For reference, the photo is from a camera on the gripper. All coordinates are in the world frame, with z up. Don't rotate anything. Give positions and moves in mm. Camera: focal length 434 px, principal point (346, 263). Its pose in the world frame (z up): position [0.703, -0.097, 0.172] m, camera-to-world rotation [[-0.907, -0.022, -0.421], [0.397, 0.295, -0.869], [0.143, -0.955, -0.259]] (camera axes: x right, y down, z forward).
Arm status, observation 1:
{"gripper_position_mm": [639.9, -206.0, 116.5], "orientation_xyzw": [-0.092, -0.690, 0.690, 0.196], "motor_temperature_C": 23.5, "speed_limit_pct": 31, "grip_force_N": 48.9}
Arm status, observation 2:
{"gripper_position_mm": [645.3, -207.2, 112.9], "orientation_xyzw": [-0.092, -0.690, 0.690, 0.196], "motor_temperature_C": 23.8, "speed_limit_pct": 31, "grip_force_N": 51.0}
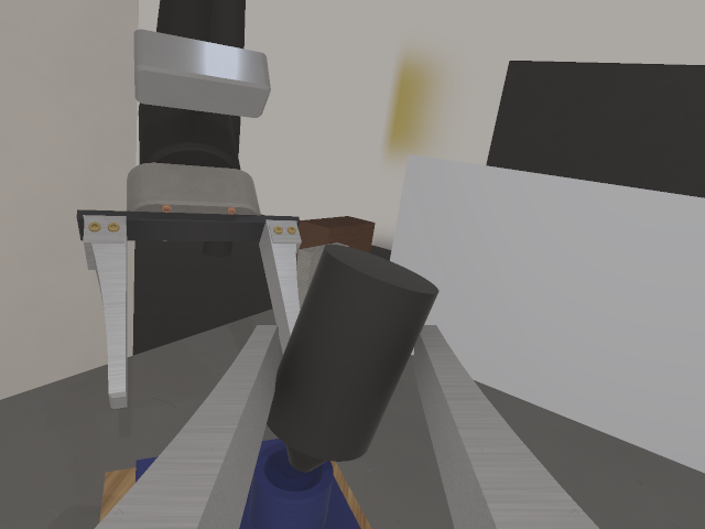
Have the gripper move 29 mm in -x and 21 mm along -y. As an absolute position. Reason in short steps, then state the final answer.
Now at [645.3, -207.2, 112.9]
Move by [-29.0, -21.0, 0.0]
x: 645.3 - 29.0 = 616.3
y: -207.2 - 21.0 = -228.2
z: 112.9 + 0.0 = 112.9
Answer: [616.3, -228.2, 112.9]

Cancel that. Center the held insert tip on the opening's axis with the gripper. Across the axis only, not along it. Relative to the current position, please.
[2.5, 0.4, 0.0]
